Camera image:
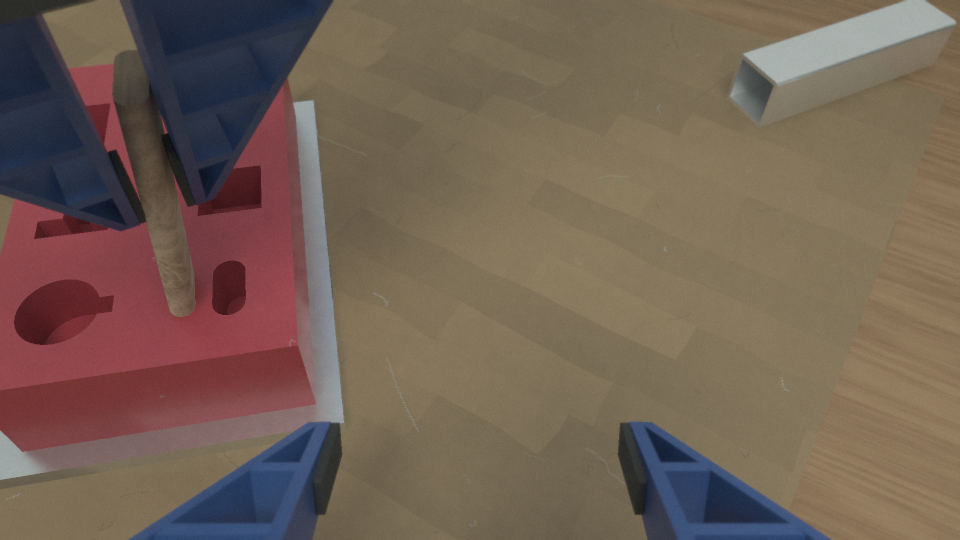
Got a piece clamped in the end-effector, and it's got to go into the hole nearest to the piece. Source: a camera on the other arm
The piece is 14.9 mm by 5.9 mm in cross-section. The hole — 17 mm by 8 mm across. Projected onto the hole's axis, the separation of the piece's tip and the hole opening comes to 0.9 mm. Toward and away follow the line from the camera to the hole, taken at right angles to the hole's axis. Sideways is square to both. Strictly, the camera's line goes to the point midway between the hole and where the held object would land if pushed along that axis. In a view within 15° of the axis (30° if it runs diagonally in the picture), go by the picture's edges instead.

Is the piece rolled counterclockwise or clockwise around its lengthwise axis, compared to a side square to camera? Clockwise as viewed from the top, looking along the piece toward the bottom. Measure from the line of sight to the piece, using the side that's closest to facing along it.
Clockwise
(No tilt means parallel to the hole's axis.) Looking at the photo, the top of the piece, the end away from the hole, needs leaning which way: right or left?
left
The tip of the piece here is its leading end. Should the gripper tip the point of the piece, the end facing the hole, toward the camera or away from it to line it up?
Toward the camera
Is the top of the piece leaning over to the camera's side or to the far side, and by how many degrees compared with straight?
To the camera's side, 6 degrees.
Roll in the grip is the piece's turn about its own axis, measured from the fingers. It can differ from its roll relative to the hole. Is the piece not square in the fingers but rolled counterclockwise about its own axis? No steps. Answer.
No
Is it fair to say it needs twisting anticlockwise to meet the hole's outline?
No
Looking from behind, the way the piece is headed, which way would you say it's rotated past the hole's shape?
Counterclockwise.
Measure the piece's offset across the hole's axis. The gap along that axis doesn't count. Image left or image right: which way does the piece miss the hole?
Image left
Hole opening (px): (229, 287)
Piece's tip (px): (182, 291)
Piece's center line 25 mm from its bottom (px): (166, 225)
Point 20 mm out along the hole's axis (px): (207, 232)
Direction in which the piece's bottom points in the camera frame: [-0.17, 0.59, 0.79]
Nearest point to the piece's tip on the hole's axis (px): (228, 284)
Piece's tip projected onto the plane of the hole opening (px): (183, 293)
